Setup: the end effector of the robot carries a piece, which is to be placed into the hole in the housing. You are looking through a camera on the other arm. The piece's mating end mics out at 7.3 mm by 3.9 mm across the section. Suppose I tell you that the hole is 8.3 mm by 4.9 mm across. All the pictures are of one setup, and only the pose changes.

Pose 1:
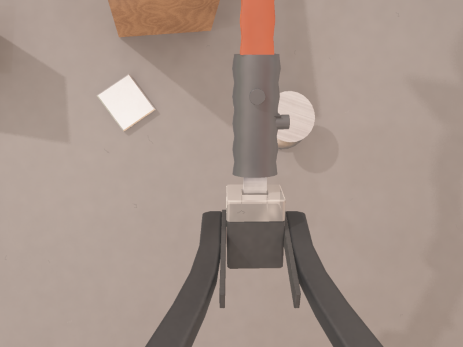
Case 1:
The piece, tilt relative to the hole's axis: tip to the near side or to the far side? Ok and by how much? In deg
0 degrees
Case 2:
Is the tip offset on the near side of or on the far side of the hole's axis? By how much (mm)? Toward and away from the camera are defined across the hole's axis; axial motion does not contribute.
0.0 mm
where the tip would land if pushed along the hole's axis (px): (254, 191)

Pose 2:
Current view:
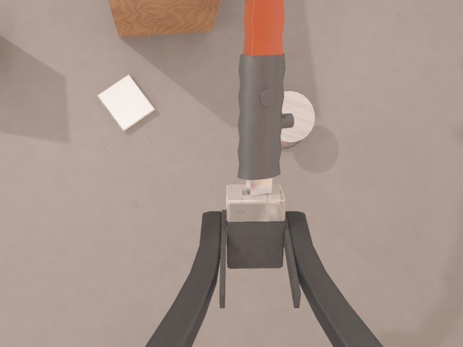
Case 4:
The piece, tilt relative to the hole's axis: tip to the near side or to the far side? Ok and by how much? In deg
far side, 2 degrees
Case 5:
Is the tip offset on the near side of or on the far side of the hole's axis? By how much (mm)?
near side, 1.5 mm
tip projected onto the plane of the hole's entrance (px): (258, 193)

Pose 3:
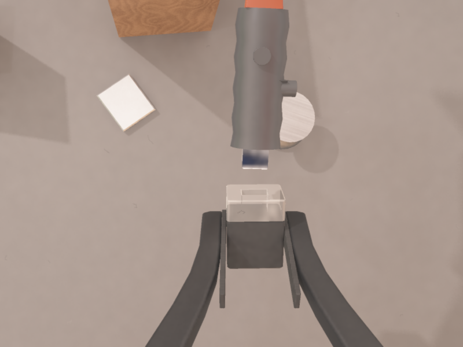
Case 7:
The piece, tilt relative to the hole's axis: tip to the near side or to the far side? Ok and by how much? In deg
near side, 2 degrees
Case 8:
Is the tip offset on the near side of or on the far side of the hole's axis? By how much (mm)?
near side, 11.3 mm
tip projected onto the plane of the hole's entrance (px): (253, 205)

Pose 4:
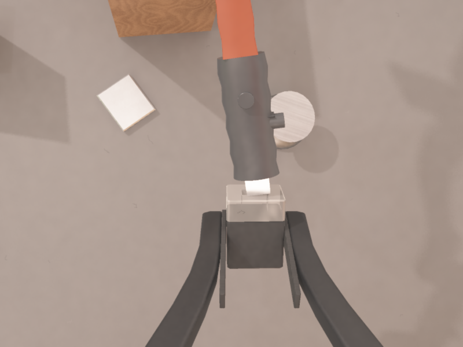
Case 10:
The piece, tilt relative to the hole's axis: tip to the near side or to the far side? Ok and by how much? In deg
far side, 6 degrees
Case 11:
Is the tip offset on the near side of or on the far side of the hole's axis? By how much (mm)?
near side, 2.3 mm
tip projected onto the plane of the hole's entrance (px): (258, 194)

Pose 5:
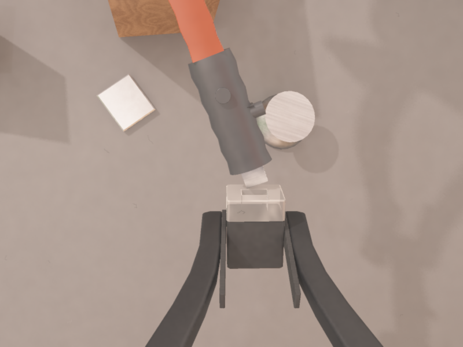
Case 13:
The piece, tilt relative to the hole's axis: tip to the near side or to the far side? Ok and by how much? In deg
far side, 2 degrees
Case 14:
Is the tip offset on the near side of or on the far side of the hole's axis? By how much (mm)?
far side, 2.3 mm
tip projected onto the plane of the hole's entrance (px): (257, 189)
